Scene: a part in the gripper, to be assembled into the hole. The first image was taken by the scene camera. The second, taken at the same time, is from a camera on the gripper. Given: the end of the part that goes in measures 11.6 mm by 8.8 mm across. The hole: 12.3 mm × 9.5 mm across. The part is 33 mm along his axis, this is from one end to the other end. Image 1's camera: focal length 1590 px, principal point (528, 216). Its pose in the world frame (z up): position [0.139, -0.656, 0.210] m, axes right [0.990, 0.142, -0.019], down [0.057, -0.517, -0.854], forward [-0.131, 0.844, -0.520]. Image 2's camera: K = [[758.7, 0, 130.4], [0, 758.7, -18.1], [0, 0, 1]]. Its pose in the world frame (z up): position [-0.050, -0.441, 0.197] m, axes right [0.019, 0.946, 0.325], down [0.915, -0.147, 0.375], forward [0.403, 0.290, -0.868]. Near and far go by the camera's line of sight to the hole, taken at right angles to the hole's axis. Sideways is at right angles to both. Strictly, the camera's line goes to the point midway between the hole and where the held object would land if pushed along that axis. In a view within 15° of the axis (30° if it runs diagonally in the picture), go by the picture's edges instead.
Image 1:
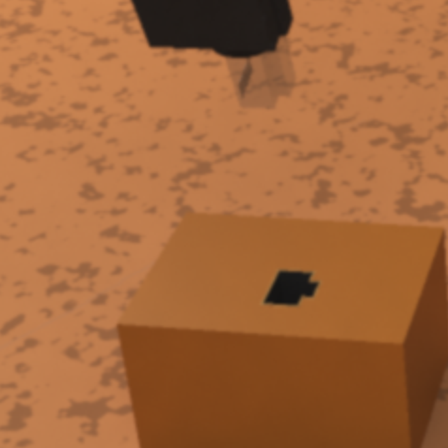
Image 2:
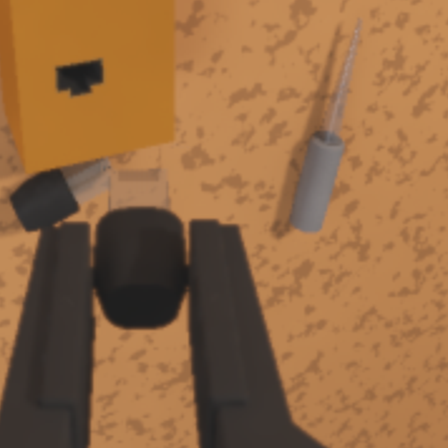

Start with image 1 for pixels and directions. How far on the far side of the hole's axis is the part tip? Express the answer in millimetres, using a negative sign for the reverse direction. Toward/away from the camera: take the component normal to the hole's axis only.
0.0
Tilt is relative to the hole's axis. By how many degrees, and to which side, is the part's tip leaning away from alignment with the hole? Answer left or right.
7 degrees, right
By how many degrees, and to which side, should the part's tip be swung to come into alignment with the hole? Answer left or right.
7 degrees, left
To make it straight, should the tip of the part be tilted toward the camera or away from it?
The tip should be tilted 18° toward the camera.
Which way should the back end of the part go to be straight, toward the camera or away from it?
Away from the camera, by 18°.
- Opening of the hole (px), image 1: (288, 287)
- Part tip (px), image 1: (265, 86)
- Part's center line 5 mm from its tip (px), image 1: (259, 67)
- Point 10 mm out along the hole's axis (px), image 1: (283, 245)
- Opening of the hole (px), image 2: (79, 75)
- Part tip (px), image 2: (138, 181)
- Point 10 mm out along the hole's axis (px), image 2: (90, 95)
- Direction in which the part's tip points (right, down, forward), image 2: [0.00, -0.39, 0.92]
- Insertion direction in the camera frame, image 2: [-0.32, -0.38, 0.87]
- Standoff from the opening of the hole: 45.1 mm
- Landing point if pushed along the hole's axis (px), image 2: (79, 75)
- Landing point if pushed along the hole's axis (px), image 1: (288, 287)
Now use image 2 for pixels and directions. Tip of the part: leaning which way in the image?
Right
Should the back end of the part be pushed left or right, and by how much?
Right, 17°
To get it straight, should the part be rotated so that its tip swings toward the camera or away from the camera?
Toward the camera
